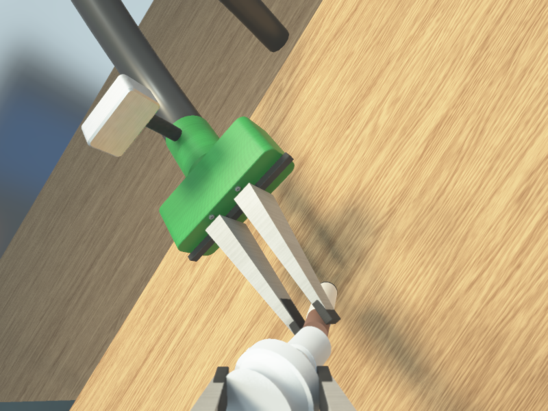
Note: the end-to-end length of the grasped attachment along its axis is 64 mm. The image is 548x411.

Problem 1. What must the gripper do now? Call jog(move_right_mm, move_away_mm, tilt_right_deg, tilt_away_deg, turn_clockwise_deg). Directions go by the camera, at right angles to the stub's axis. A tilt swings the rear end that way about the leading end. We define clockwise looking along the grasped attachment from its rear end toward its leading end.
jog(-1.3, 1.5, 16, -9, 0)
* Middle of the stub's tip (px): (314, 334)
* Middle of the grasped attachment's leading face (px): (314, 343)
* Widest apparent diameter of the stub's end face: 27 px
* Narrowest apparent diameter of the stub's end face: 24 px
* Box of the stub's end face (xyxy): [301, 321, 327, 346]
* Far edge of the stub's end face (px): (311, 345)
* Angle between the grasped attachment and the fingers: 33°
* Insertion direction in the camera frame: [0.24, -0.09, 0.97]
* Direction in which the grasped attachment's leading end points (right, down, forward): [0.52, -0.16, 0.84]
